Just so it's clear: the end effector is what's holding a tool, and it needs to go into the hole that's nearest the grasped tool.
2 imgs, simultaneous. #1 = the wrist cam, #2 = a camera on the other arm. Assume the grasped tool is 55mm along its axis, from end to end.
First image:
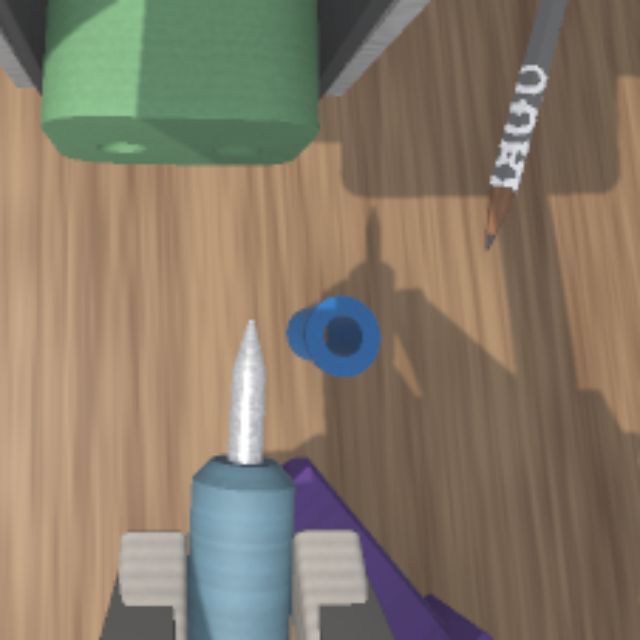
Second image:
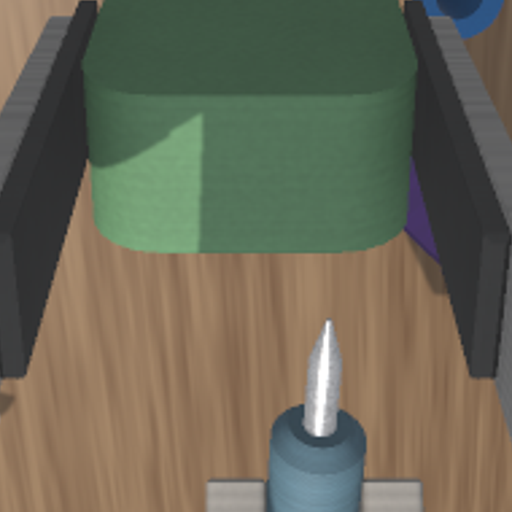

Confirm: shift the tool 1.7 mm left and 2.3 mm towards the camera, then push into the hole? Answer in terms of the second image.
Not yet. That move goes the wrong way. Tilt the tool's back end 3 degrees right, pivoting on its leading end. Move the tool 1.7 mm left and 2.3 mm away from the camera. Then push it straight in.
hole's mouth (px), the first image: x=237, y=150
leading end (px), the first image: x=251, y=319
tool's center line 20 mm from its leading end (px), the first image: x=242, y=508
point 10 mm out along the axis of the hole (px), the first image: x=236, y=233
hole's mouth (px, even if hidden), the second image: x=318, y=152
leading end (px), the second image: x=329, y=319
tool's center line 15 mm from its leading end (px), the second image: x=319, y=423
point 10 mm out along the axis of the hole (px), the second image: x=316, y=231
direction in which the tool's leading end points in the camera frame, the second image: [0.05, -0.91, -0.40]
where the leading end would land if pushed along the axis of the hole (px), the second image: x=334, y=164
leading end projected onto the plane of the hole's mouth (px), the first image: x=252, y=147
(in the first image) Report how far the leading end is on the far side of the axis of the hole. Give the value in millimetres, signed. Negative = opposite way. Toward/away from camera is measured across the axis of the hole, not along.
-2.3
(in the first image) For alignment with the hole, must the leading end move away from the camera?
yes
